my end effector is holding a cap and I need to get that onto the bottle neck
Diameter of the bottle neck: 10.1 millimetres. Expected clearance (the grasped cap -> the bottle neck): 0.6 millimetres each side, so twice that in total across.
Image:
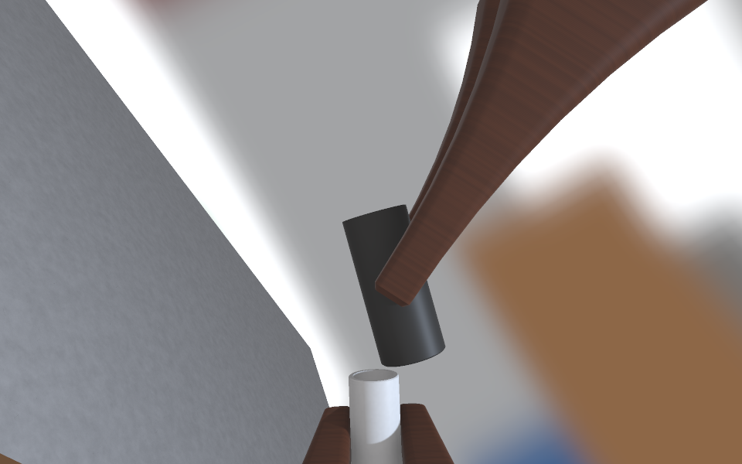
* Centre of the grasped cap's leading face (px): (413, 355)
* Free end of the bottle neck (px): (373, 374)
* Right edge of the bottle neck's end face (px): (398, 374)
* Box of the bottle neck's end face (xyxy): [348, 368, 398, 381]
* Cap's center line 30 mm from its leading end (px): (376, 222)
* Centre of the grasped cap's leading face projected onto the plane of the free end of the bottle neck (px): (413, 363)
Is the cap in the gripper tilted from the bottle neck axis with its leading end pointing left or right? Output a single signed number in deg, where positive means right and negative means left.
13
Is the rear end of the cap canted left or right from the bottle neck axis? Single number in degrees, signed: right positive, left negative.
-13
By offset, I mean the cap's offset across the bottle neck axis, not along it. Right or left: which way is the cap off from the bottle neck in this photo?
It's off to the right.
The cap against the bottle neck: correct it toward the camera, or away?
toward the camera
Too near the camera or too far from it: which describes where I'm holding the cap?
Too far from it.
